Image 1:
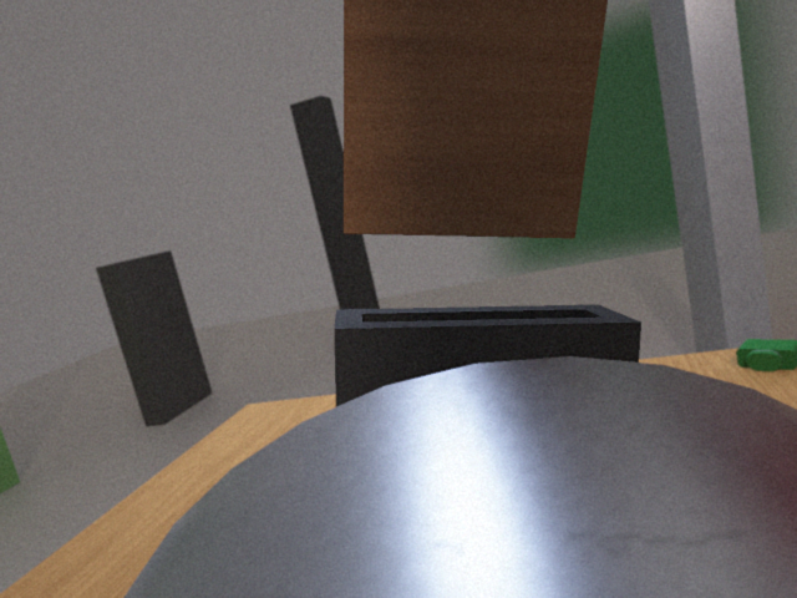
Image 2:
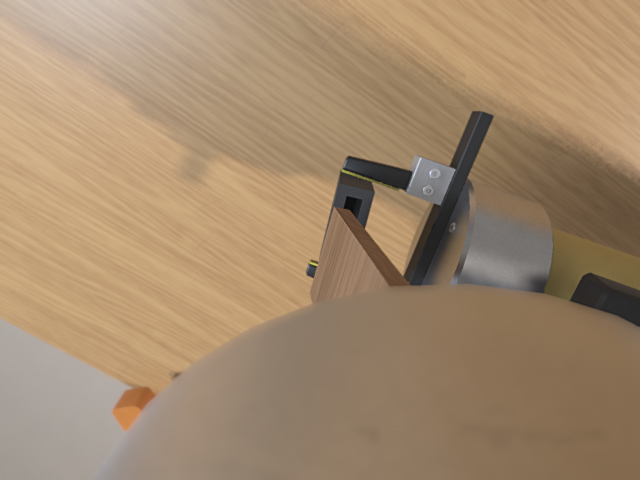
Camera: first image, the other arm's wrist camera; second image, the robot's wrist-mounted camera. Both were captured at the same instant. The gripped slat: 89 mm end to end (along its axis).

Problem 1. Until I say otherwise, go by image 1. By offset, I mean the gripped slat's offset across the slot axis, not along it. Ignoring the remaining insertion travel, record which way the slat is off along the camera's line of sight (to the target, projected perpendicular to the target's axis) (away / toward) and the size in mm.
Away, 4.3 mm
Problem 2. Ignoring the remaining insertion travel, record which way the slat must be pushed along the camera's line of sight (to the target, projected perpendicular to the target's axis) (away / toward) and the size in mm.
Toward, 4.3 mm
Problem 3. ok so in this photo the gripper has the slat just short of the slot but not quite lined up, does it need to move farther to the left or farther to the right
farther to the right
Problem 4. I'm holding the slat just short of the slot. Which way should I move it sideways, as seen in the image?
Right.
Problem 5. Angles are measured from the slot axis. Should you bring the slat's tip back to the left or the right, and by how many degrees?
The right, 3°
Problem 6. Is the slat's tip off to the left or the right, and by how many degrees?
The left, 3°
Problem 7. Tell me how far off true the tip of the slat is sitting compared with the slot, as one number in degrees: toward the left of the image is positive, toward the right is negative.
3°
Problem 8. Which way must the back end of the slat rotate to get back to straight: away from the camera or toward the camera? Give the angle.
Away from the camera, 10°
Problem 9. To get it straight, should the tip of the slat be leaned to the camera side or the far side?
Lean it 10° to the camera side.
